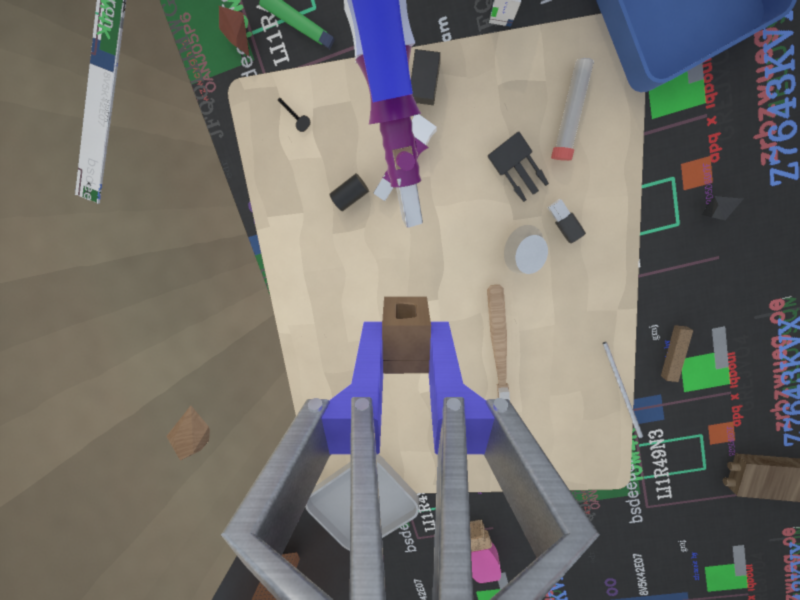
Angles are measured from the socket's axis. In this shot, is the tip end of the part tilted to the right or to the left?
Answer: It's tilted to the right.

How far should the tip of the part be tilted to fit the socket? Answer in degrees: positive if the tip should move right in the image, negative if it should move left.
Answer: -11°

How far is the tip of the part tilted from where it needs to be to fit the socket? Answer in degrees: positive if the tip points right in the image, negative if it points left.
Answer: +11°

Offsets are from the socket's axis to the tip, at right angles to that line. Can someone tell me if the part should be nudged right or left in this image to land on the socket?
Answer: It should be nudged left.

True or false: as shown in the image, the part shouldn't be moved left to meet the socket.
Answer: False

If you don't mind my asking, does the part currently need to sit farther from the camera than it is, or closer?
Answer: closer
